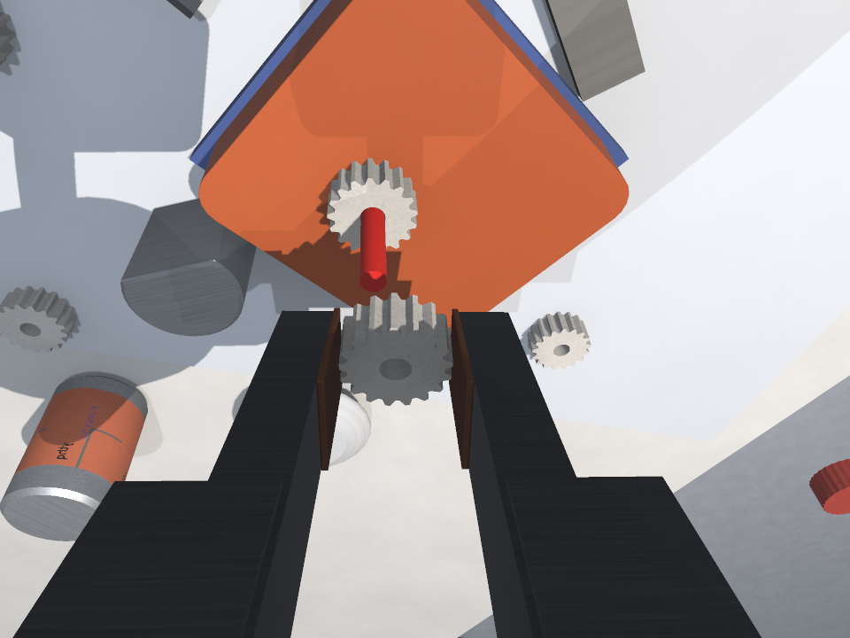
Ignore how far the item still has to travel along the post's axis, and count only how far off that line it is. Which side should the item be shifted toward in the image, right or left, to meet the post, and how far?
Left, 5 mm
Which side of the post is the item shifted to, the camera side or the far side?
The far side, 2 mm.
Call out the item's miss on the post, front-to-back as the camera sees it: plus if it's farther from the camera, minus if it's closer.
+2 mm
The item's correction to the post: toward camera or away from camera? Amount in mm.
Toward camera, 2 mm.
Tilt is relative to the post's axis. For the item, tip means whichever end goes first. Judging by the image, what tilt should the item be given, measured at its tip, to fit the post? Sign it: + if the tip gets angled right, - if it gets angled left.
-2°
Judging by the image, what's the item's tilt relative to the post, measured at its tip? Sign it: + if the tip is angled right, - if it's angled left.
2°
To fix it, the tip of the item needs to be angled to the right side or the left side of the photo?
It needs to be angled to the left side.
